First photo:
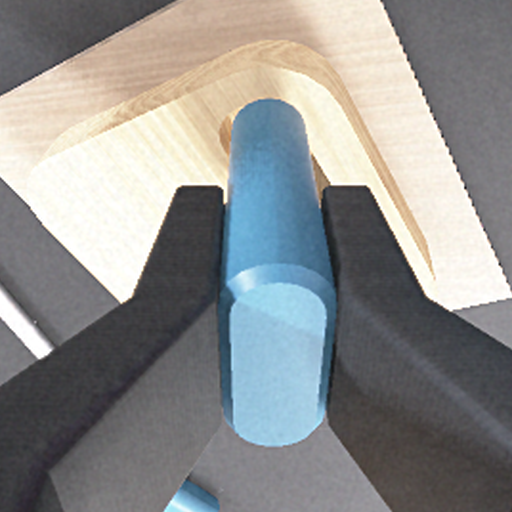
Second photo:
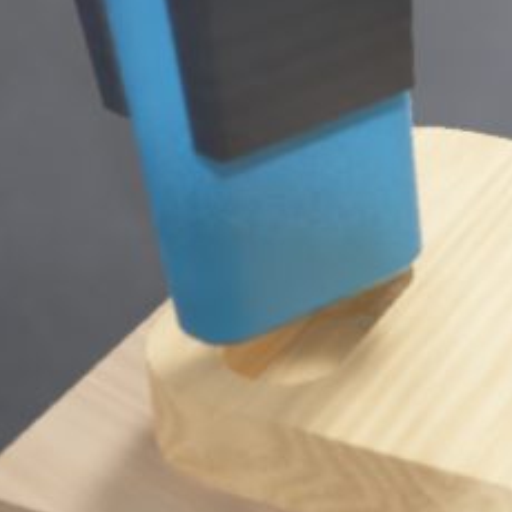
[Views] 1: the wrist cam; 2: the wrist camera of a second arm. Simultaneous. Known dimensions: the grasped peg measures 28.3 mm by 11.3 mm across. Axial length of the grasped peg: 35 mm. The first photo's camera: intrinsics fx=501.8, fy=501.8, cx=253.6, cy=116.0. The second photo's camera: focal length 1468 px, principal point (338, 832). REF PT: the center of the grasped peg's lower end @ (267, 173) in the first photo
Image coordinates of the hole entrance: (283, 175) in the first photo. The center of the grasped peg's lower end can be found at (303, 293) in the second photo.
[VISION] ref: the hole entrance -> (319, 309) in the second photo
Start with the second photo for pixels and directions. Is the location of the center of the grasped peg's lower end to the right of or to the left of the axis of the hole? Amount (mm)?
left, 1.7 mm

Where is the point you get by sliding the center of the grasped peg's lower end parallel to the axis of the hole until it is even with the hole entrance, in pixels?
(304, 328)

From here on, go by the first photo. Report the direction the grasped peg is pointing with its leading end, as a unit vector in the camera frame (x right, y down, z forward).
[0.00, -0.48, 0.87]

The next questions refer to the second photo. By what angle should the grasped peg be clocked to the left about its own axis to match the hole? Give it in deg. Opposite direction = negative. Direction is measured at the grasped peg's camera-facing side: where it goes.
-29

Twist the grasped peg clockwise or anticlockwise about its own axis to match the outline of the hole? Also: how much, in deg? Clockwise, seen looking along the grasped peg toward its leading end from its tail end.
anticlockwise, 29°

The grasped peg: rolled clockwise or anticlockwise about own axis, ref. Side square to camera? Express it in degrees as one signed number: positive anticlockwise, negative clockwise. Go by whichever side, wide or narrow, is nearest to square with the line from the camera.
30

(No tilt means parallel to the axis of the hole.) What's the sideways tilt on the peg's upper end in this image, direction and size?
Left, 7°

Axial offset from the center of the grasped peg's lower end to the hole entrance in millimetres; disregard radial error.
3.9 mm

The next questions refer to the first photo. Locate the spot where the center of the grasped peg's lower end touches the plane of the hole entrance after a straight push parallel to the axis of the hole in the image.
(270, 158)

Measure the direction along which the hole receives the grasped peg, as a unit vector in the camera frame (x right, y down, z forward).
[0.12, -0.54, 0.83]

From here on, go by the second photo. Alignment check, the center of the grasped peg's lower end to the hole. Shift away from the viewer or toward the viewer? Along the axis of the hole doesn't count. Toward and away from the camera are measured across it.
away

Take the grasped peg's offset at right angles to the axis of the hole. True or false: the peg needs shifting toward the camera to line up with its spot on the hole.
False

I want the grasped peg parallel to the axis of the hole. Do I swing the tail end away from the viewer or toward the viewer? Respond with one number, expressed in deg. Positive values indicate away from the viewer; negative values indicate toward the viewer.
-4

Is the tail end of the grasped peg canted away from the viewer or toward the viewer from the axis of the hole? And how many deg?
away, 4°

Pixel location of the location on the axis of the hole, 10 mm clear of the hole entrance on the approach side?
(318, 218)

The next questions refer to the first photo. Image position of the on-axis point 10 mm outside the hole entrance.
(278, 216)

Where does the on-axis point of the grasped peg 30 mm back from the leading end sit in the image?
(274, 333)

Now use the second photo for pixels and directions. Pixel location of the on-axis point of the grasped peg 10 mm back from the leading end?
(288, 196)
